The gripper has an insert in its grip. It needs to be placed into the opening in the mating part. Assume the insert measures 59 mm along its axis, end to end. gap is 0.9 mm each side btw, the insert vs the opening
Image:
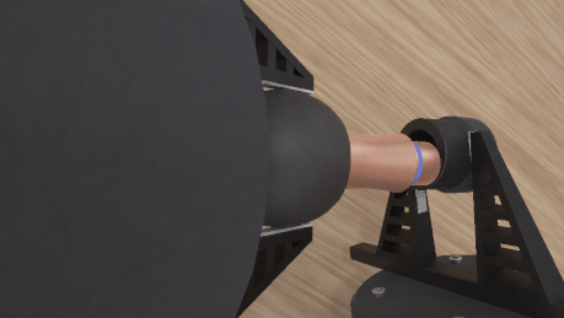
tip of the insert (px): [425, 163]
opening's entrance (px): [418, 154]
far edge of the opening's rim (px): [401, 154]
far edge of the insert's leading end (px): [411, 163]
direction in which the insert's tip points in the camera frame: [0.85, 0.03, 0.53]
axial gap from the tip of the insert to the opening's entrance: 1.5 mm
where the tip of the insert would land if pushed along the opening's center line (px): [429, 163]
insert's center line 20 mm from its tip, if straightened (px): [374, 163]
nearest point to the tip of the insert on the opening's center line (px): [414, 154]
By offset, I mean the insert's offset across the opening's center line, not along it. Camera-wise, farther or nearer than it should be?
Nearer
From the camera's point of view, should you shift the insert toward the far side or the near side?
The far side
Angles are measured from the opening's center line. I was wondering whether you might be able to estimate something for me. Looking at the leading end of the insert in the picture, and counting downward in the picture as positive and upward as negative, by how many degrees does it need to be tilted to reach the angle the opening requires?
-2°
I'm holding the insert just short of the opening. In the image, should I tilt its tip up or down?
Up
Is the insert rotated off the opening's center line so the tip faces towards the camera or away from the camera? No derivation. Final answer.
towards
